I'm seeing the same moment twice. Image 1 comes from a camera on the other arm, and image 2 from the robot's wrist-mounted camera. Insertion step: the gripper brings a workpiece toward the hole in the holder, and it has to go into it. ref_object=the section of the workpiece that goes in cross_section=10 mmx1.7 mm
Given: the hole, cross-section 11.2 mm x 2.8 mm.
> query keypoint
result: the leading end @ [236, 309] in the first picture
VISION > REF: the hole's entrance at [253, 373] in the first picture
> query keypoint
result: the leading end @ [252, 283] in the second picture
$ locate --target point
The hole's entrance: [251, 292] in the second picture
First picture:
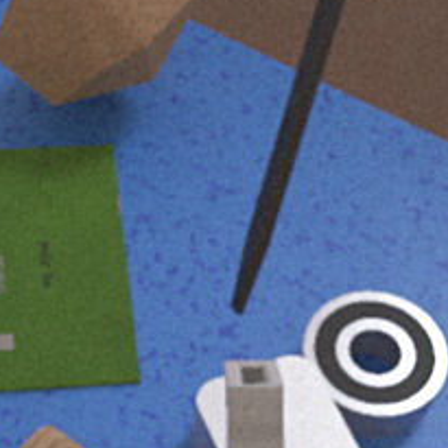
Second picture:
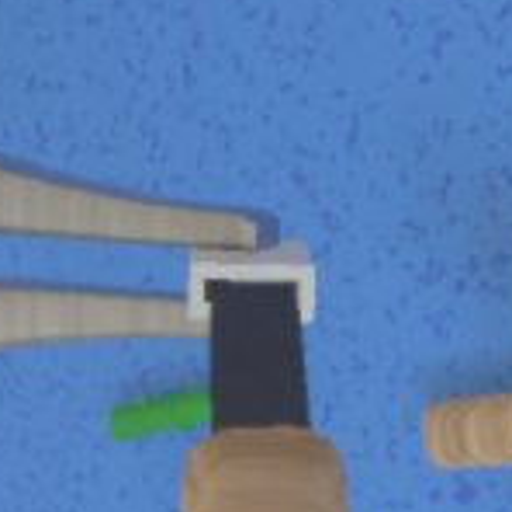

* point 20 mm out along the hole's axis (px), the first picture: [251, 199]
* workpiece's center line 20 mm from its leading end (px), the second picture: [257, 365]
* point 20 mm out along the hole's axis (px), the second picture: [254, 315]
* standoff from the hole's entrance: 7.5 mm
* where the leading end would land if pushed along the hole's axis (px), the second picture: [251, 276]
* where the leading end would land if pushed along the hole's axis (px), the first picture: [237, 373]
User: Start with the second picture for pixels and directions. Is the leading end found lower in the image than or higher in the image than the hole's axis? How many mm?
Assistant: 1.9 mm higher
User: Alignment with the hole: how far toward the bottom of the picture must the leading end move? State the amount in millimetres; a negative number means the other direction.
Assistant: +1.9
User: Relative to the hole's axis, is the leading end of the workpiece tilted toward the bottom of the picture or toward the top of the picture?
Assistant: up
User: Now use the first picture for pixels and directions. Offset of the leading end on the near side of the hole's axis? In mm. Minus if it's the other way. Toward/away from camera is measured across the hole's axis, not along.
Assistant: +0.2
